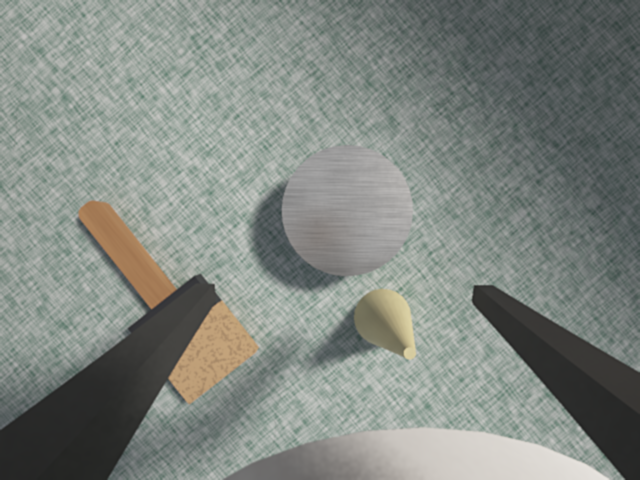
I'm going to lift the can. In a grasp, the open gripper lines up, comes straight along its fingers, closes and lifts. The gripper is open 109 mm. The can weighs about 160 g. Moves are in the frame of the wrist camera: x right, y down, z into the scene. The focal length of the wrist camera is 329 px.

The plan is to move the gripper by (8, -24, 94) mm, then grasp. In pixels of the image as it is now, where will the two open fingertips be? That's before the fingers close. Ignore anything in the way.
(269, 237) and (422, 238)

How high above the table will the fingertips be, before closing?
14 mm

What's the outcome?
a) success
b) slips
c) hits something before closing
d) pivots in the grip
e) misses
a
